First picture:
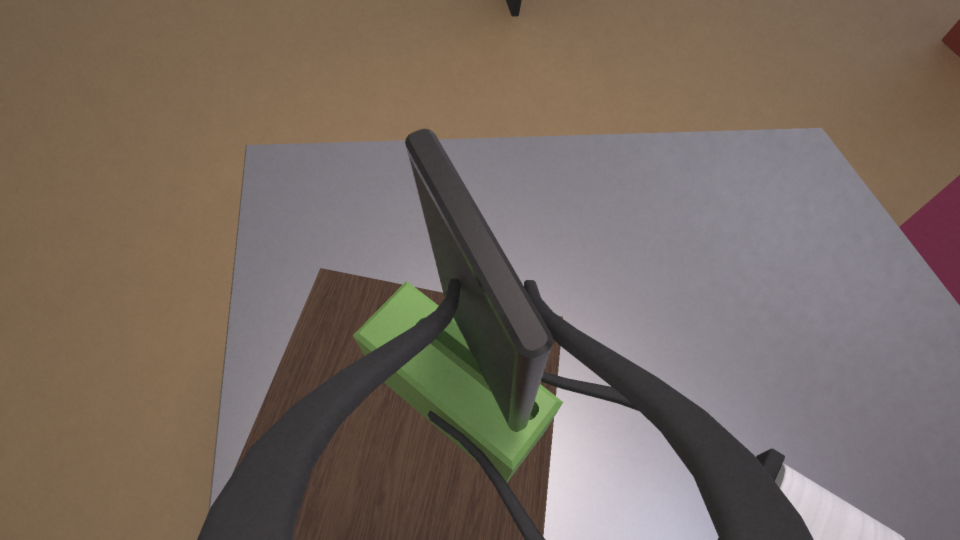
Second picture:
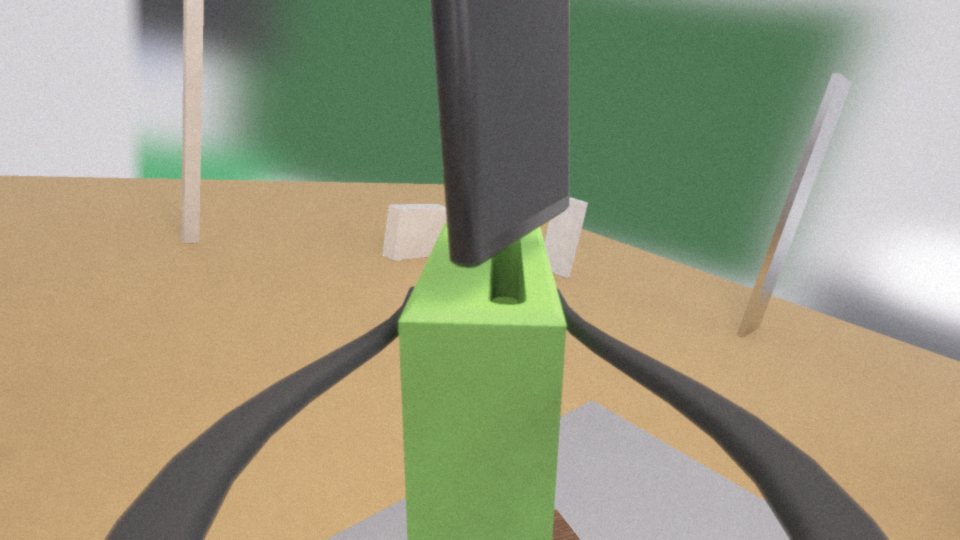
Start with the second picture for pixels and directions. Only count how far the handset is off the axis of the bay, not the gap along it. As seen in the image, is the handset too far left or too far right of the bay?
Too far right

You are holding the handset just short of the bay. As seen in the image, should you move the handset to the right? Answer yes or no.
No

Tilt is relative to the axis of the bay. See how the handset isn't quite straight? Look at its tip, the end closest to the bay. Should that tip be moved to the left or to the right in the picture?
Left

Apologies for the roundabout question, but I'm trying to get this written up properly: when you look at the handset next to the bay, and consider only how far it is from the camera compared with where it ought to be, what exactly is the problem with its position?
It's too close to the camera

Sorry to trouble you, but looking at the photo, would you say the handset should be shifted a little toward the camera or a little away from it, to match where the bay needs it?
away
